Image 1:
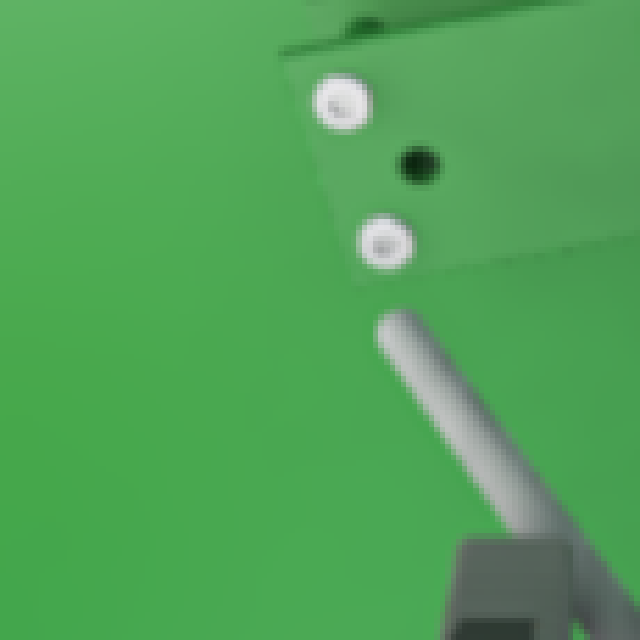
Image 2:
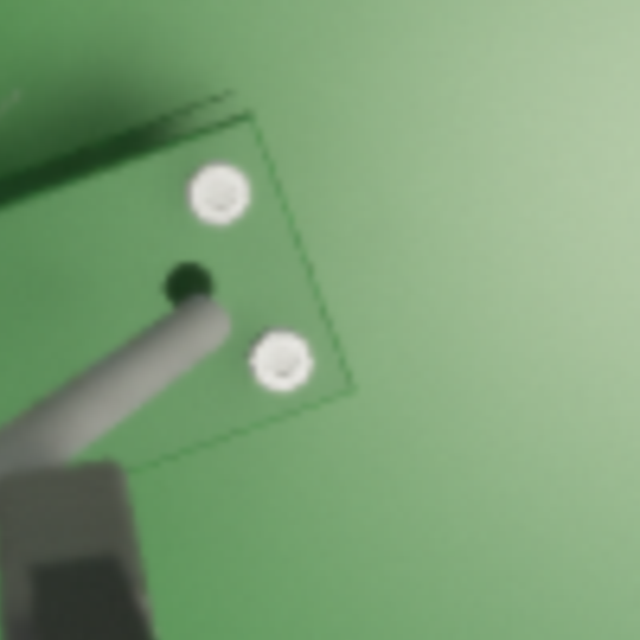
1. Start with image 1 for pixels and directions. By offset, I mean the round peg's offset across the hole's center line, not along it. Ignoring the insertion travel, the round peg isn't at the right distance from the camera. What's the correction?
Bring it closer to the camera.

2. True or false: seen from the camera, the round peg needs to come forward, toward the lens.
True

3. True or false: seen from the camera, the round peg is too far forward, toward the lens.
False

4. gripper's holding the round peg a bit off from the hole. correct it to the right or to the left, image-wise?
to the left

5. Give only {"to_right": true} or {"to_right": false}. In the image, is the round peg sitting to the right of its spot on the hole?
{"to_right": true}

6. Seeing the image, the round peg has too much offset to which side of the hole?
The right

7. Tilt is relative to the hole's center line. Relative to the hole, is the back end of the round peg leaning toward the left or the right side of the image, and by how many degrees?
Toward the right side, 26 degrees
